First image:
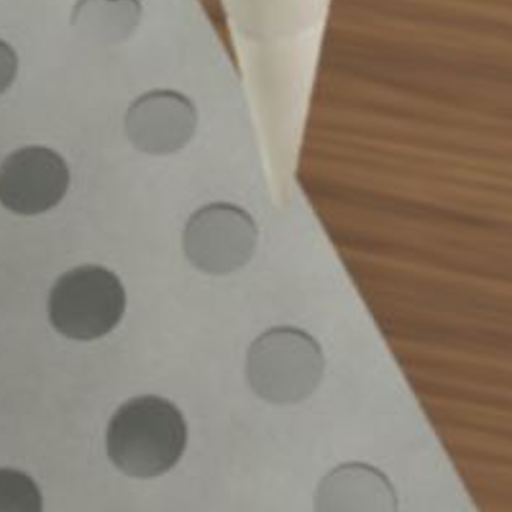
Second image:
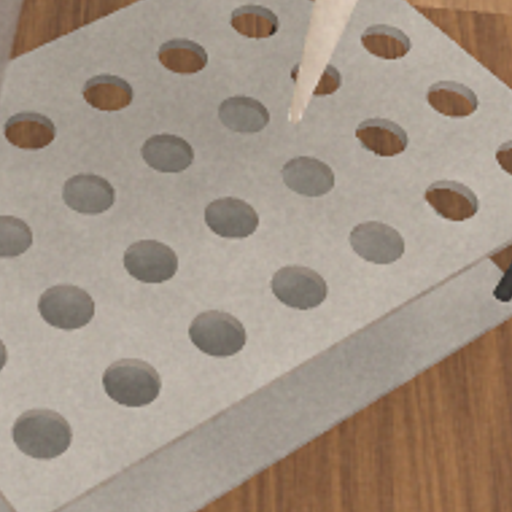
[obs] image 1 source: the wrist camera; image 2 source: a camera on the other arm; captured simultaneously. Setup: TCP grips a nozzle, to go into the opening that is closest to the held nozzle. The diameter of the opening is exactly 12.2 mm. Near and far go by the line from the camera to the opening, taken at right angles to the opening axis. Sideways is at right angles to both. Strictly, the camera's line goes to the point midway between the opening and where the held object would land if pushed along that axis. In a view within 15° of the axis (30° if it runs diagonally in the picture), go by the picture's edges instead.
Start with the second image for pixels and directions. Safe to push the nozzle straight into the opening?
Yes. It's lined up and straight, so guide it straight in.
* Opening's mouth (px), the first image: (284,365)
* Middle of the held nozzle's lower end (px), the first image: (281,200)
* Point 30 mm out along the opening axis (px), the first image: (283,299)
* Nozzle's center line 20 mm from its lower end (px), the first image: (279,126)
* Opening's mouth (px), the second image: (217,333)
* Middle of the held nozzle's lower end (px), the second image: (293,119)
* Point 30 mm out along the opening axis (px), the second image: (248,243)
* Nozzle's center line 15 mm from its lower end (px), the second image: (316,53)
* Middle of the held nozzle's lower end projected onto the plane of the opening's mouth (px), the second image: (219,332)
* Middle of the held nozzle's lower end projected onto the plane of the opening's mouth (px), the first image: (283,362)
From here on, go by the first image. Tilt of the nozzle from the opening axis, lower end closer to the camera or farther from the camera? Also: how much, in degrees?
0.3° closer
